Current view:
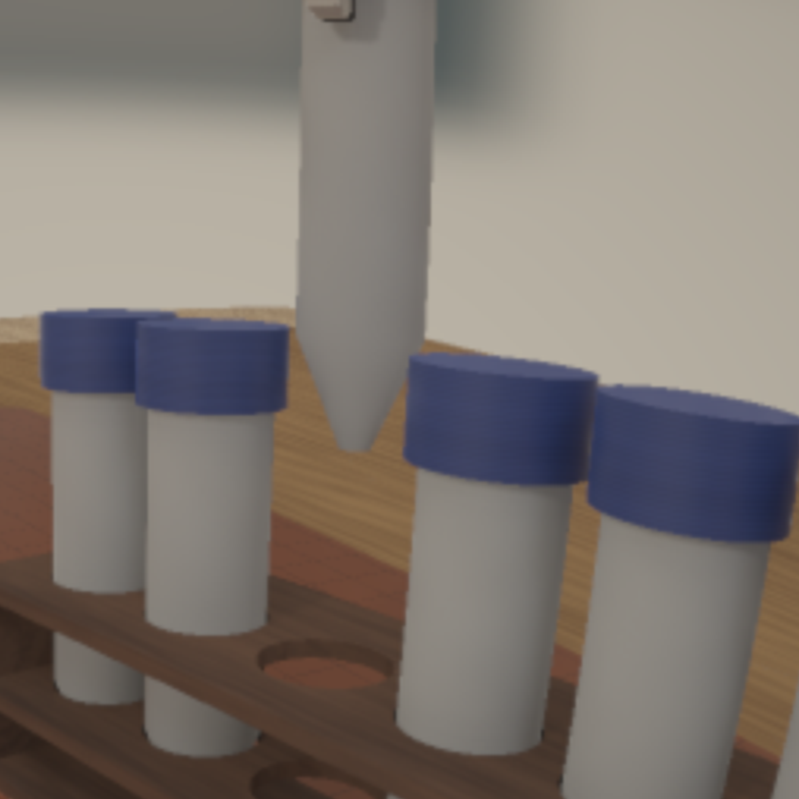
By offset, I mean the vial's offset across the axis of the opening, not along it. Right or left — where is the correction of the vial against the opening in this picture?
Left
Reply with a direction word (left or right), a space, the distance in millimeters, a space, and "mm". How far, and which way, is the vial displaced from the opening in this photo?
right 2.4 mm
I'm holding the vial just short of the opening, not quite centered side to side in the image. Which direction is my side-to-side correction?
Leftward.
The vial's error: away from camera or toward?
Away from the camera.
